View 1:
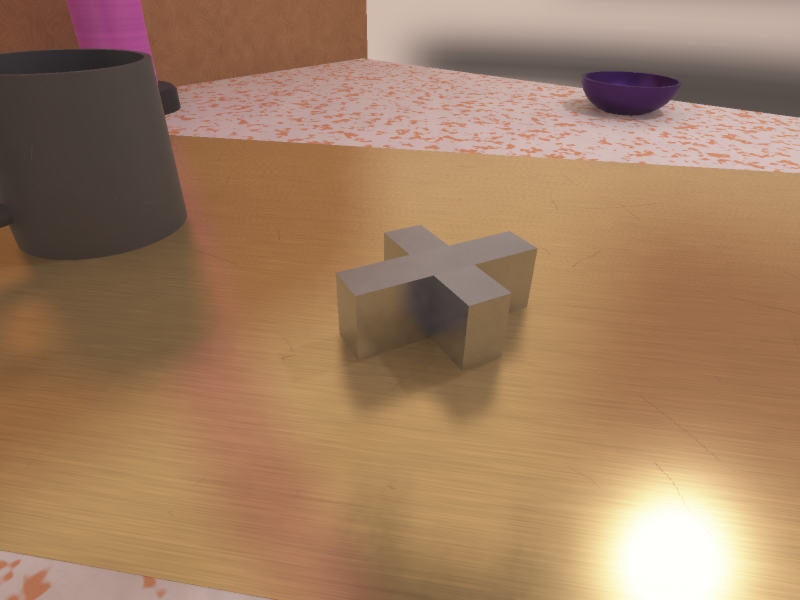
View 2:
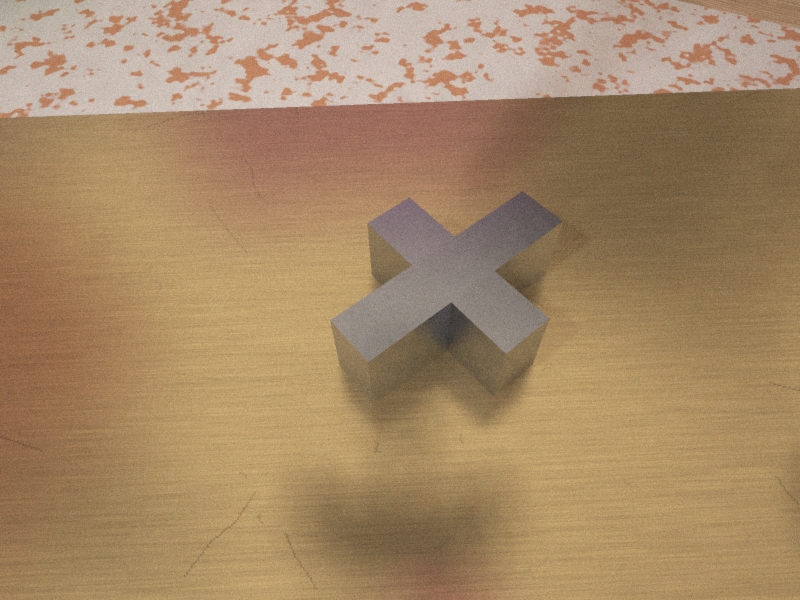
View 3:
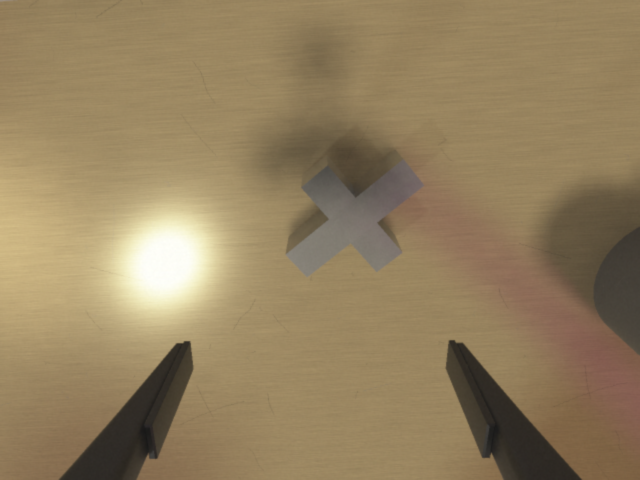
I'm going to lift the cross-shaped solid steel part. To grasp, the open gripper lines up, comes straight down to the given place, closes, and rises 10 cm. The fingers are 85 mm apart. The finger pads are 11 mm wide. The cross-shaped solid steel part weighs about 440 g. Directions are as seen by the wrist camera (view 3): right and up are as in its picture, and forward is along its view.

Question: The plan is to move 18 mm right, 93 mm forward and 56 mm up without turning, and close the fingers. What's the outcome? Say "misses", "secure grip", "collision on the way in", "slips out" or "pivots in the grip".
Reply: secure grip

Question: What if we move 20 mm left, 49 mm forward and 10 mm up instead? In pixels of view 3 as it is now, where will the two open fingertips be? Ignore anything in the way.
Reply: (177, 305) and (371, 305)

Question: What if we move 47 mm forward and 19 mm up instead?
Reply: (221, 285) and (418, 285)
